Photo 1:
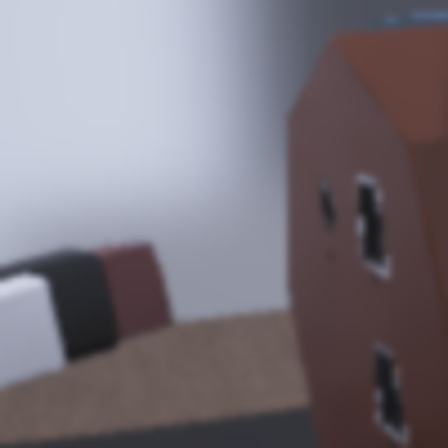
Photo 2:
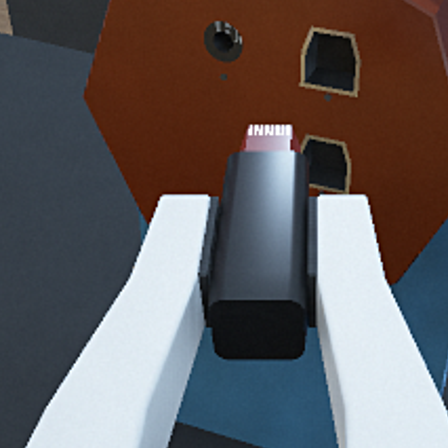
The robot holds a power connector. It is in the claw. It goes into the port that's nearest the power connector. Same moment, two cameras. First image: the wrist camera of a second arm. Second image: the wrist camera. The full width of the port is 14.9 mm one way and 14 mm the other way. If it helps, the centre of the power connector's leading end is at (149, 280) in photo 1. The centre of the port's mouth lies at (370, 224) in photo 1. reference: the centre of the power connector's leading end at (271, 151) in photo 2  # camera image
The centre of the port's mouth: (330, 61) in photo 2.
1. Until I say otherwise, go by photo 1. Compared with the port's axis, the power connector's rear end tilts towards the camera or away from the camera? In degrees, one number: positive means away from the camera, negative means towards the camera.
-17.2
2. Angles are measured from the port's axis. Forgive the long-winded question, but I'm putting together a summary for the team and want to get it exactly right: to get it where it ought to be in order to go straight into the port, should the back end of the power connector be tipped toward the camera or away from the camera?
Away
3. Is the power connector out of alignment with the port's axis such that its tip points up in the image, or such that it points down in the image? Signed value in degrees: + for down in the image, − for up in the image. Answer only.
-8.1
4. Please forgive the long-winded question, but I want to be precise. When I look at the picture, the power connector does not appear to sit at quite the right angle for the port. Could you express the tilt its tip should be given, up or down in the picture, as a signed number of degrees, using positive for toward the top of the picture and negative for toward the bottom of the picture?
-8.1°
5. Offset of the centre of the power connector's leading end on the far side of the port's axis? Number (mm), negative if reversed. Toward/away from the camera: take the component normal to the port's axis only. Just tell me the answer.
2.0
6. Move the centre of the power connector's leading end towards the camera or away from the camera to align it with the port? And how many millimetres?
towards, 2.0 mm
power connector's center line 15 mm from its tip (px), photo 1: (73, 302)
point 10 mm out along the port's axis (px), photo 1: (317, 231)
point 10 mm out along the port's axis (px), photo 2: (318, 76)
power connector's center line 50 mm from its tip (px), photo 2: (258, 318)
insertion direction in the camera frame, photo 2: [0.31, -0.55, 0.77]
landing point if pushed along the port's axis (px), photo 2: (325, 78)
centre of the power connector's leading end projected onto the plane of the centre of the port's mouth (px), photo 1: (371, 250)
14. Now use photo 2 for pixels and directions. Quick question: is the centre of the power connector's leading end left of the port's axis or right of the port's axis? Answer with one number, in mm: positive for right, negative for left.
-1.4
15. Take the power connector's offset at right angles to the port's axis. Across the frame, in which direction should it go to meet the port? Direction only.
right
